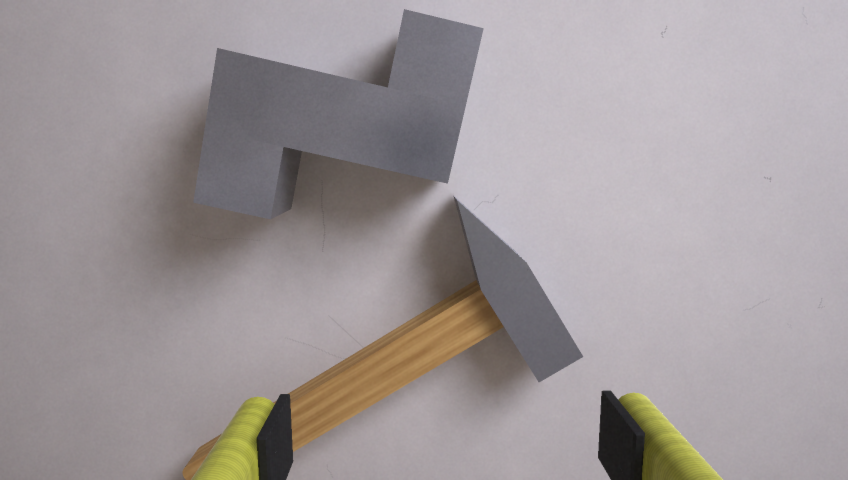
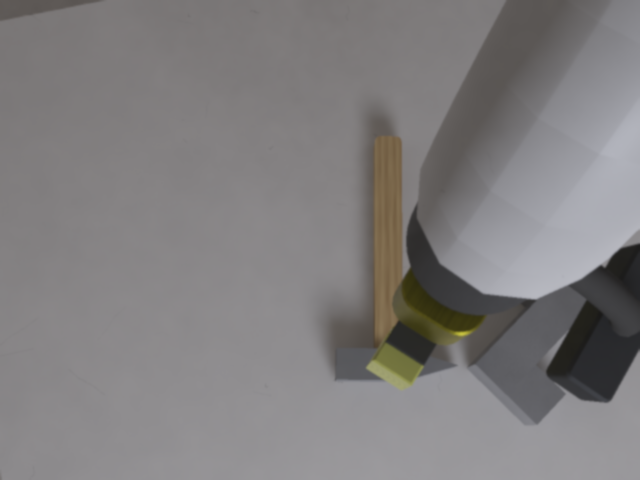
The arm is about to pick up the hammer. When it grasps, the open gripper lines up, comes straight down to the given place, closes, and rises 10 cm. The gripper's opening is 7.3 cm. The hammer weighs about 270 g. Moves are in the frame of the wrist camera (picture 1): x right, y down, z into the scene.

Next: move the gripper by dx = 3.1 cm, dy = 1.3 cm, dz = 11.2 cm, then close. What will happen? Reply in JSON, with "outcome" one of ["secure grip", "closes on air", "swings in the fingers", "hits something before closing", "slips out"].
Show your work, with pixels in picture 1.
Open fingertips: (423, 369) and (587, 367)
Their height above the table: 0.9 cm
Way in: a finger hits the hammer at (418, 357).
Answer: {"outcome": "hits something before closing"}
